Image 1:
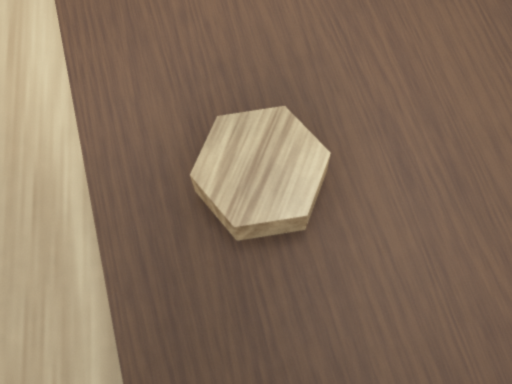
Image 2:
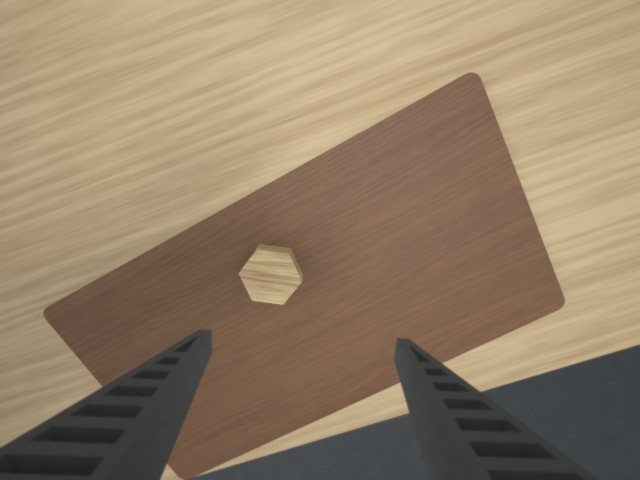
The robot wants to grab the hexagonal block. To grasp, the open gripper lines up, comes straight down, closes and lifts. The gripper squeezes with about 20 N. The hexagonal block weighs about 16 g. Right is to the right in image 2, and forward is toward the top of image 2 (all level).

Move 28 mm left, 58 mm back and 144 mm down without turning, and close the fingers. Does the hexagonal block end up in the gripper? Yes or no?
No

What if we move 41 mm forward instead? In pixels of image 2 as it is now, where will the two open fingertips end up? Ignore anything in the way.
(203, 246) and (401, 256)

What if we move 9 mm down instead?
(217, 330) and (391, 337)

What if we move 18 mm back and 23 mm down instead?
(228, 347) and (382, 354)

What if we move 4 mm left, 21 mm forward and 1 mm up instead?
(197, 296) and (389, 305)
